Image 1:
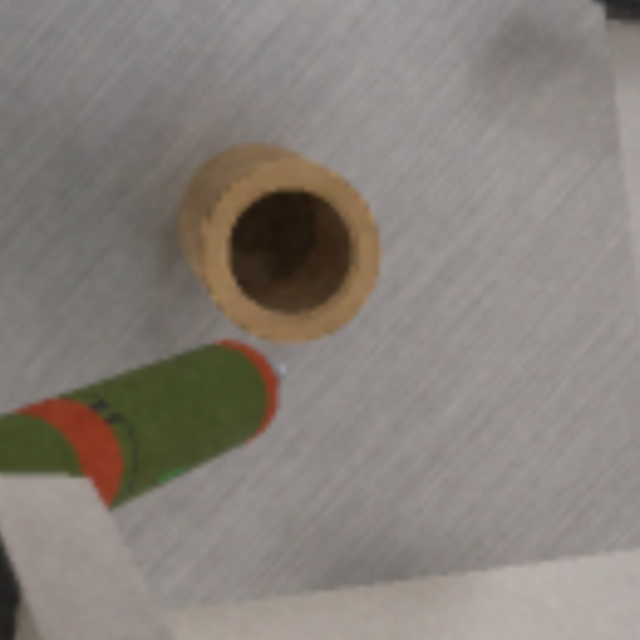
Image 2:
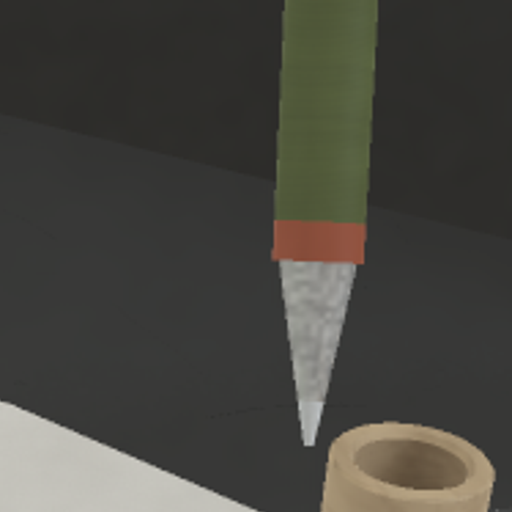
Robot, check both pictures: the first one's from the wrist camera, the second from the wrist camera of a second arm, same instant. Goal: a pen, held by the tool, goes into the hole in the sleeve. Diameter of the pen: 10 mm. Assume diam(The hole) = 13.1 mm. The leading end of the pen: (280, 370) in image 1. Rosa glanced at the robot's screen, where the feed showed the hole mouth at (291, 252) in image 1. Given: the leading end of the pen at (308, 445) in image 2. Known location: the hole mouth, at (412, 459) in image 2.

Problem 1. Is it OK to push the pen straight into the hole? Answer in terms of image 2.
No. Swing the pen's rear end 5° to the right and 20° toward the viewer, pivoting on its leading end. Shift the pen 11.8 mm to the right and 3.0 mm away from the viewer. Then slide it straight in.
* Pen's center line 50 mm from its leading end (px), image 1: (133, 432)
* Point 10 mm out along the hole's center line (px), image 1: (301, 261)
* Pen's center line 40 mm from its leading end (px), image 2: (327, 74)
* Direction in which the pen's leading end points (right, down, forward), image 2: [-0.04, 0.98, 0.18]
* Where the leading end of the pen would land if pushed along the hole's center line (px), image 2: (307, 455)
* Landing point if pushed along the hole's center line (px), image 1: (279, 369)
